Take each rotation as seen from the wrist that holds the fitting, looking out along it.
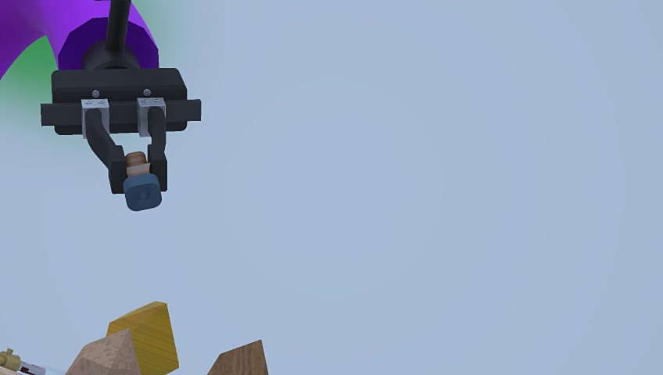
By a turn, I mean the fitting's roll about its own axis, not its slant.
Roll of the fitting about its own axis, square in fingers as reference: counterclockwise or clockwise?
clockwise
